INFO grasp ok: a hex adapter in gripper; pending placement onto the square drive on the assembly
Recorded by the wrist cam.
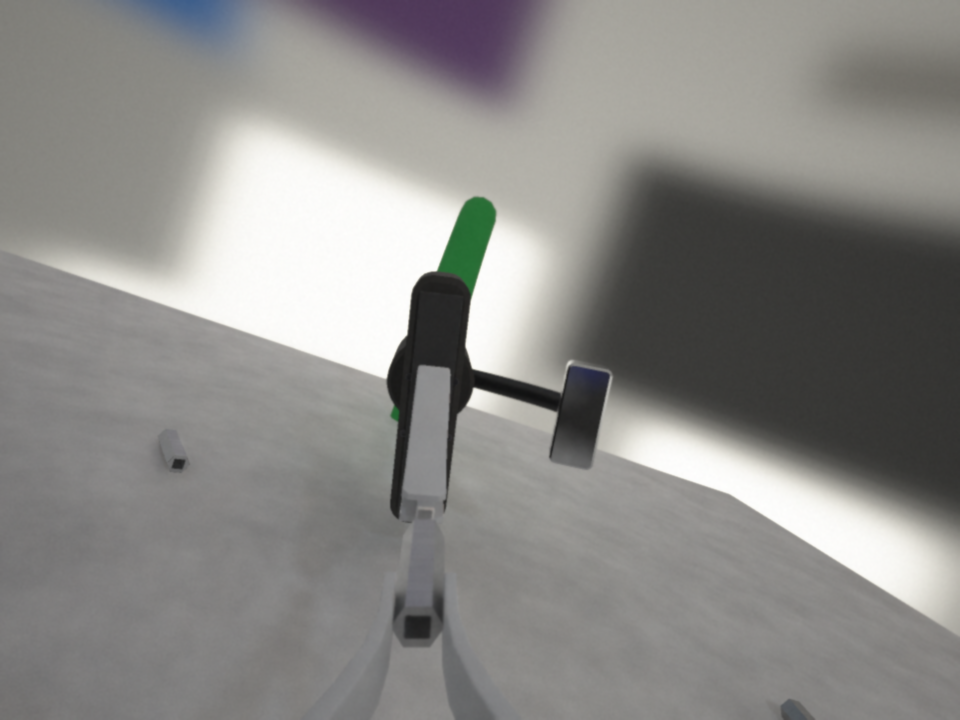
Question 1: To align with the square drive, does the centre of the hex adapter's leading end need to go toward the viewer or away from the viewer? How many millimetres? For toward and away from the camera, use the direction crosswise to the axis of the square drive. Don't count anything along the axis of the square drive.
toward, 1.5 mm
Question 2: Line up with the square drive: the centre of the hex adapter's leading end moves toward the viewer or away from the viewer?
toward
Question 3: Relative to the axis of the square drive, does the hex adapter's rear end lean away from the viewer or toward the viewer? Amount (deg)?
away, 0.2 degrees
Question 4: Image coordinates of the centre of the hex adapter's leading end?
(423, 535)
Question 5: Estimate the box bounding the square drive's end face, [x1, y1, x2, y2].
[416, 508, 433, 523]
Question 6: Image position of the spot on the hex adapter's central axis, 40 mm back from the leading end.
(418, 613)
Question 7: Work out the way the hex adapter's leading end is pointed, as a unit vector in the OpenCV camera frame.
[-0.07, -0.21, 0.98]
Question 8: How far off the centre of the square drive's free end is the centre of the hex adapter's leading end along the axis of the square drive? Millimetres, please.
10.3 mm
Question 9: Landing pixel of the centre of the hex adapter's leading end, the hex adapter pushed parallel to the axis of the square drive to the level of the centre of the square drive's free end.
(424, 520)
